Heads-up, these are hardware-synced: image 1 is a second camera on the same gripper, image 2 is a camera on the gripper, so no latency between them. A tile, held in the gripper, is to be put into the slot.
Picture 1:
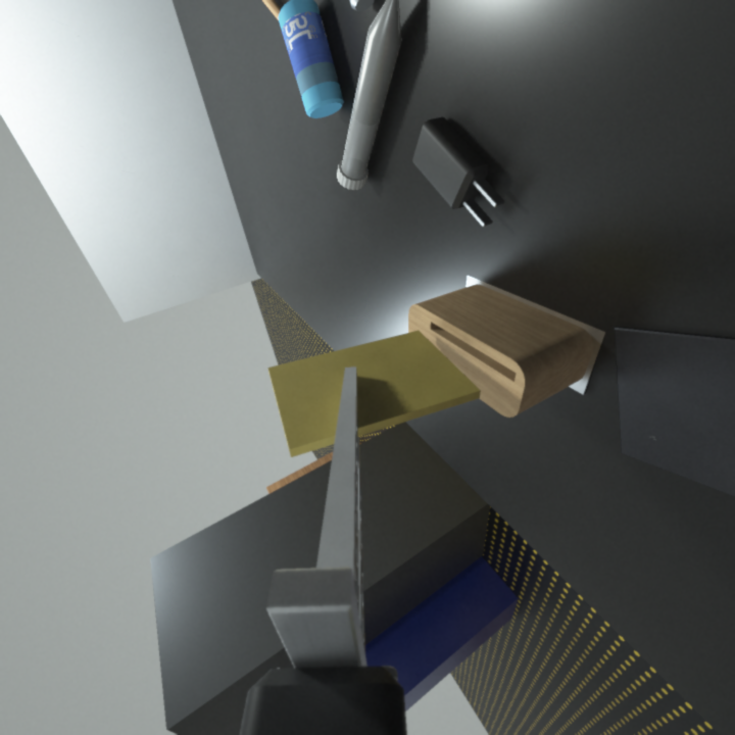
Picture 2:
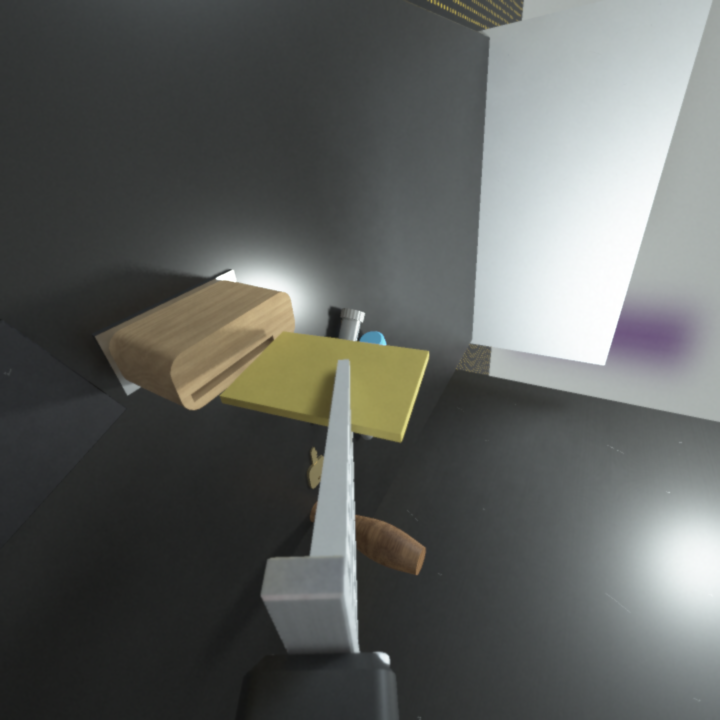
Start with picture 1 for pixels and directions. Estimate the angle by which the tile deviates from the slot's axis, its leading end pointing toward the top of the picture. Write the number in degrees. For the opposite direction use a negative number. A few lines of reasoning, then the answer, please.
Leading end at [445, 360]
50 mm back along its center line: [349, 386]
If it were straight, that would be at [357, 397]
The difference has a component of 13.0 px toward the top of the picture
At about 2.23 px/mm, that's 13.0 / 2.23 = 5.8 mm
Its tail end leans asin(5.8 / 50) = 7° that way, so its leading end points toward the bottom of the picture
So: -7
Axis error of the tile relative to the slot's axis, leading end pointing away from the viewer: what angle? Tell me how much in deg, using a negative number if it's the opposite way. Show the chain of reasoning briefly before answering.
Leading end at [445, 360]
50 mm back along its center line: [349, 386]
If it were straight, that would be at [357, 397]
The difference has a component of 5.0 px away from the viewer
At about 0.75 px/mm, that's 5.0 / 0.75 = 6.7 mm
Its tail end leans asin(6.7 / 50) = 8° that way, so its leading end points toward the viewer
So: -8
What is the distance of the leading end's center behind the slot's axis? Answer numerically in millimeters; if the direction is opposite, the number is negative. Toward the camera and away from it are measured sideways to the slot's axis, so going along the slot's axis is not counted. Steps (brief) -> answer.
Picture 1: leading end at [445, 360], slot at [467, 348]
Picture 2: leading end at [255, 363], slot at [237, 365]
Let g be the gap along the axis, d the offset away from picture 1's camera, and s the offset downward in picture 1
s ≈ 1.1 mm
In picture 1 it looks 11.8 mm out along the axis: 0.79 g + 0.62 d = 11.8
In picture 2 it looks -4.2 mm across the axis (down is positive): -1.0 d + 0.01 s = -4.2
Solving: g = 11.6 mm, d = 4.2 mm
So: 4.2
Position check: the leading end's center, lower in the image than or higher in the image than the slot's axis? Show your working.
Leading end at [445, 360], slot at [467, 348]
Gap along the axis ≈ 11.8 mm
Pushed straight in, it lands at [463, 352]
Its miss has a component of 2.2 px toward the bottom of the picture
Scale that way ≈ 2.01 px/mm
Offset = 2.2 / 2.01 = 1.1 mm
So: lower
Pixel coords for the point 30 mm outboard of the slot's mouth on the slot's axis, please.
[419, 368]
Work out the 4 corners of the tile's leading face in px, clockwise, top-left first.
[418, 330], [481, 390], [479, 398], [418, 336]
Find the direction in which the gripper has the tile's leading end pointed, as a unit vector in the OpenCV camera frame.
[0.94, -0.25, 0.25]
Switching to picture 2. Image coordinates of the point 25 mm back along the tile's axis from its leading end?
[299, 370]
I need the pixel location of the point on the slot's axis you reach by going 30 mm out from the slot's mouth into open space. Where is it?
[281, 380]
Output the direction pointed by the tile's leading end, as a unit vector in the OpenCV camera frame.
[-0.94, -0.14, 0.31]
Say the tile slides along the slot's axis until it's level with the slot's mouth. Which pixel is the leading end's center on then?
[239, 357]
